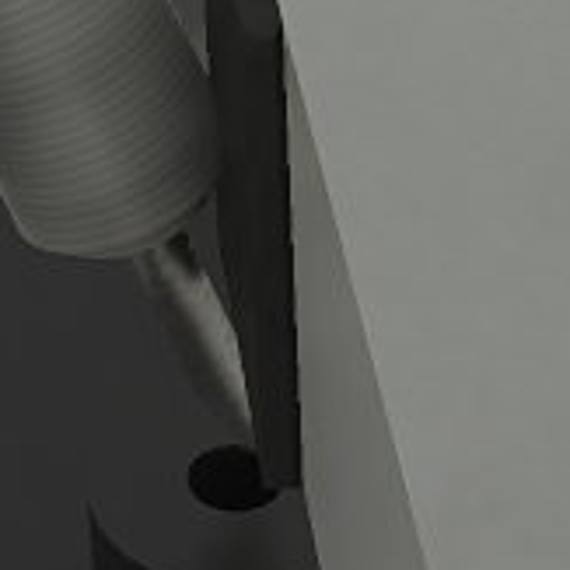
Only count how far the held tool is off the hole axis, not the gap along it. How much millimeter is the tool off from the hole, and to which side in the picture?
1 mm to the right
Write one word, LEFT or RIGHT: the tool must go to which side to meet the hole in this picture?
LEFT
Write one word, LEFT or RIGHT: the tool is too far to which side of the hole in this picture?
RIGHT
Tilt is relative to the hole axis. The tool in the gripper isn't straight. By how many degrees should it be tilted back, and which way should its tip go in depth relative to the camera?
2°, tip away from the camera
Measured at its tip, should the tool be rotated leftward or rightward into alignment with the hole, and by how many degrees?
Leftward, 19°
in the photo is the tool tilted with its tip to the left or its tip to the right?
right
